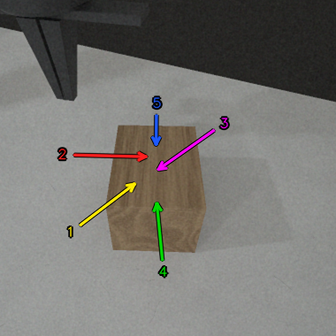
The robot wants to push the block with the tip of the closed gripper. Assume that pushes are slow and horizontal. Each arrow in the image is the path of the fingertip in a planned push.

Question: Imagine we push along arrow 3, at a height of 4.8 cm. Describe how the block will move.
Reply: It slides, and turns counterclockwise by about 15° (seen from above).
